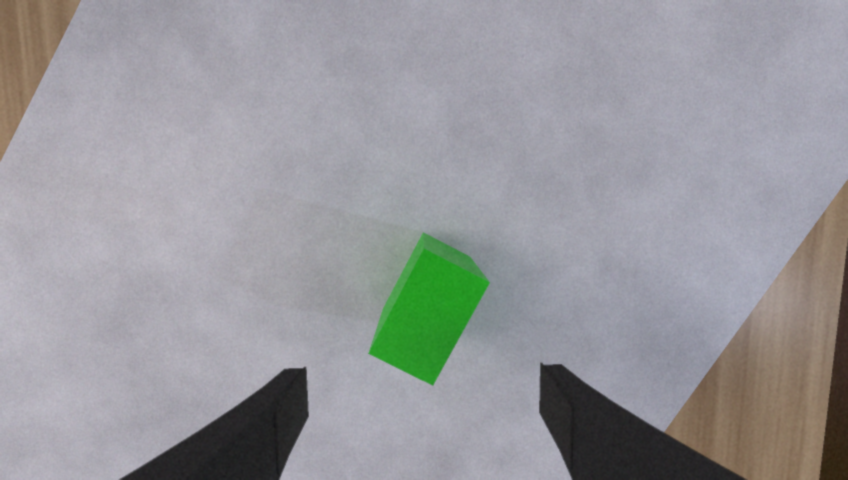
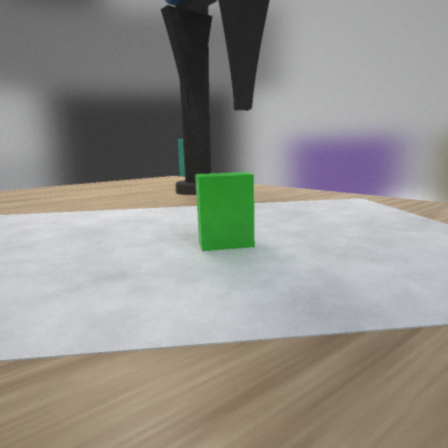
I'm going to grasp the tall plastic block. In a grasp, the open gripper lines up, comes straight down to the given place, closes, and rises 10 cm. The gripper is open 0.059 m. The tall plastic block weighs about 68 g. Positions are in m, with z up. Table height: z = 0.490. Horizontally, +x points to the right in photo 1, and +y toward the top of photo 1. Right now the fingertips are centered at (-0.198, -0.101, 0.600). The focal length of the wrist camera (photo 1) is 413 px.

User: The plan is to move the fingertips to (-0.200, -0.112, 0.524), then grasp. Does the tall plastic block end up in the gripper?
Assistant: Yes

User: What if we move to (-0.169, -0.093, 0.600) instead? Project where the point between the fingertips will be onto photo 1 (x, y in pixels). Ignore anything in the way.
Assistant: (538, 356)

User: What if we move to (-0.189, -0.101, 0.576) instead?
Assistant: (450, 352)
